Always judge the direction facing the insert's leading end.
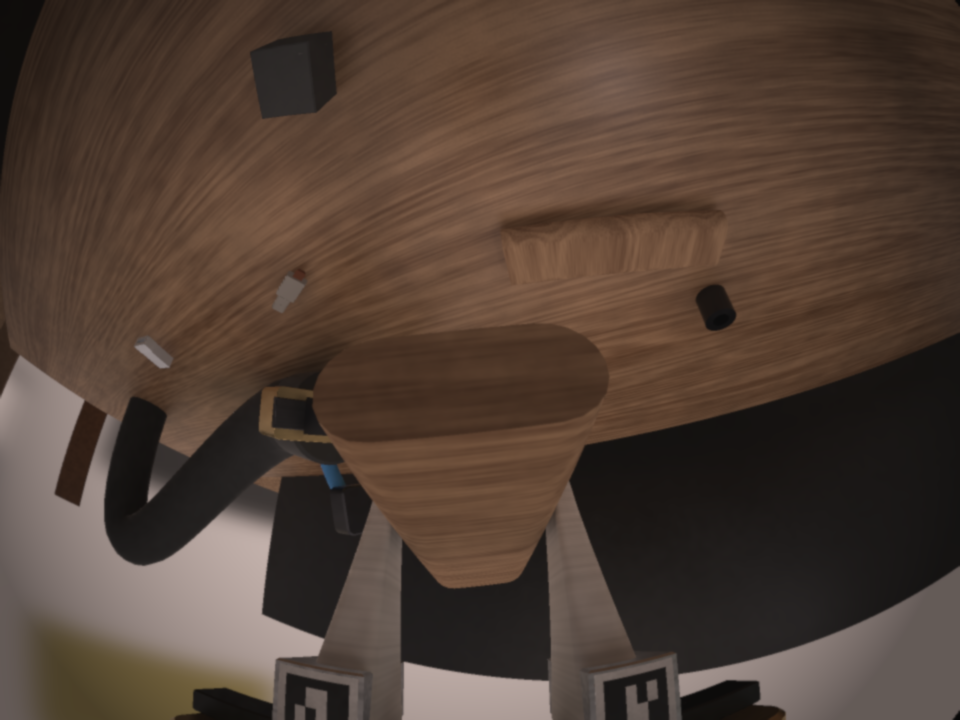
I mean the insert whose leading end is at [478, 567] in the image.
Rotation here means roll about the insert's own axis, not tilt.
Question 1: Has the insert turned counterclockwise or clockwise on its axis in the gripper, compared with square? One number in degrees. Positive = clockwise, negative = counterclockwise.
+5

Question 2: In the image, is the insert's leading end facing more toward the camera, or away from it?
away
